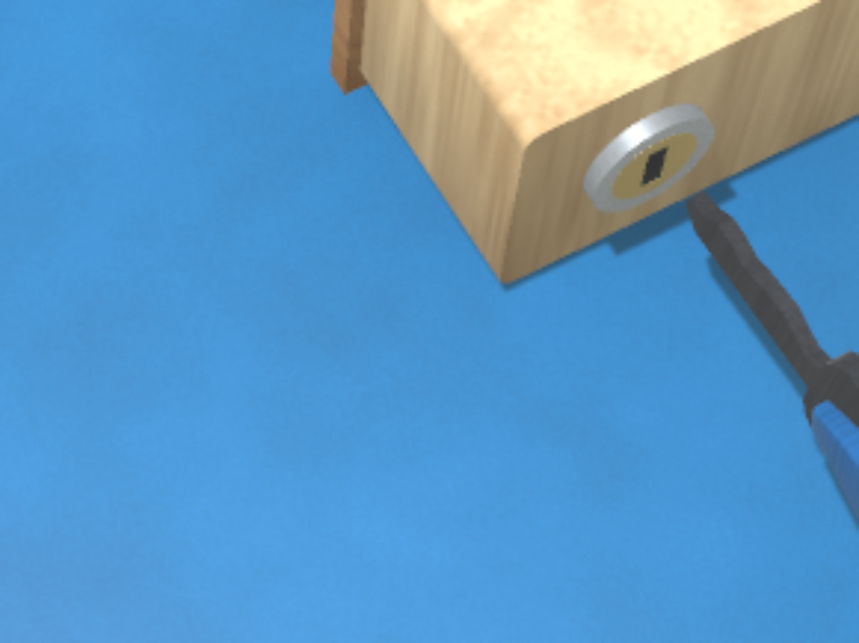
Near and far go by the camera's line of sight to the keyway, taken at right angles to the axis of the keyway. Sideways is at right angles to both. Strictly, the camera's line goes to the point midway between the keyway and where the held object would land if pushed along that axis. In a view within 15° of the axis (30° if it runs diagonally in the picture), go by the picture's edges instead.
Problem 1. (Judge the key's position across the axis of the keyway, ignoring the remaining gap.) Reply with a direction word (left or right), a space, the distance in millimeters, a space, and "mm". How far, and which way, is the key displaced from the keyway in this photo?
right 2 mm
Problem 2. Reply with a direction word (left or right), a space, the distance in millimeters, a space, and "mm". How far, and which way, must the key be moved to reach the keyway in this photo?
left 2 mm
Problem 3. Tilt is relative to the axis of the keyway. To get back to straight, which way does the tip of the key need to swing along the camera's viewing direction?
Away from the camera
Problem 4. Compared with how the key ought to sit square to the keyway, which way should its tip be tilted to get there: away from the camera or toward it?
Away from the camera
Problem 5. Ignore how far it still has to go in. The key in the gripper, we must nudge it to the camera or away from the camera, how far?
To the camera, 2 mm.
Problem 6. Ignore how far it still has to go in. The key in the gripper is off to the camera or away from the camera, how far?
Away from the camera, 2 mm.
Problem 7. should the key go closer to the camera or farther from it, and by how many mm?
closer to the camera, 2 mm
